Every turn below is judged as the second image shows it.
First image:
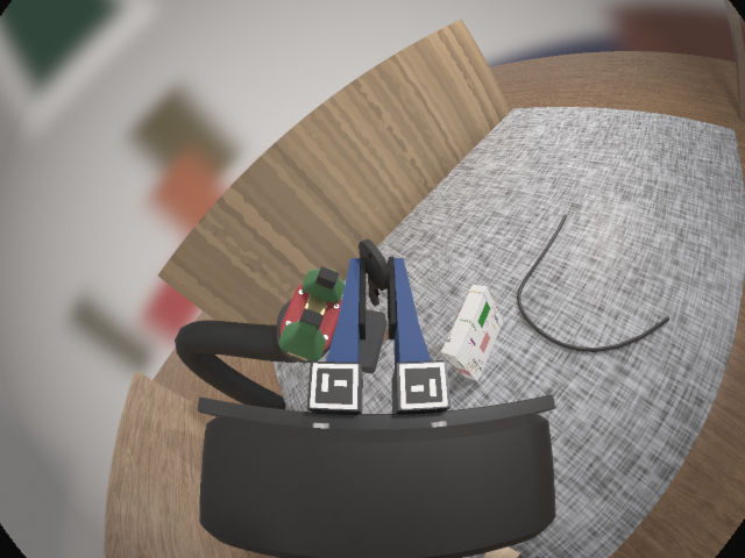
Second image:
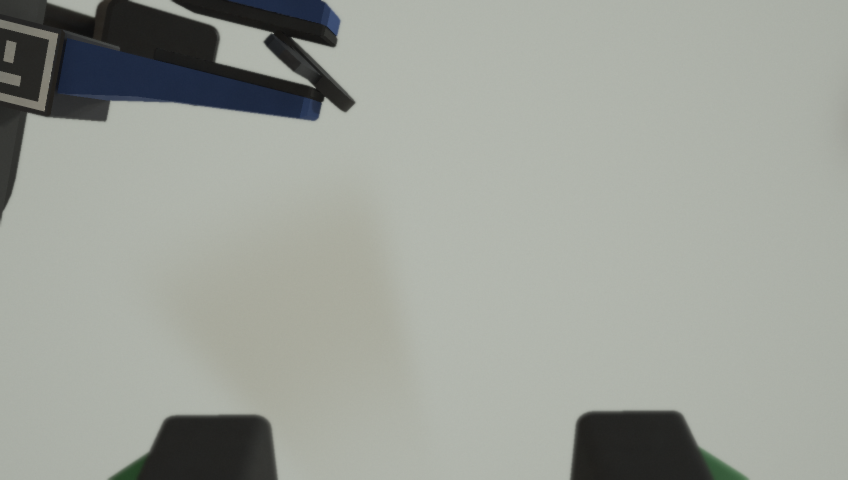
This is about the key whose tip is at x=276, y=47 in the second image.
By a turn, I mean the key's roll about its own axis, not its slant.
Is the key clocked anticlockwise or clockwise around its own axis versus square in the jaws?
clockwise
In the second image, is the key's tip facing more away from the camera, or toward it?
toward
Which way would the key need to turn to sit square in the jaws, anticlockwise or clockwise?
anticlockwise
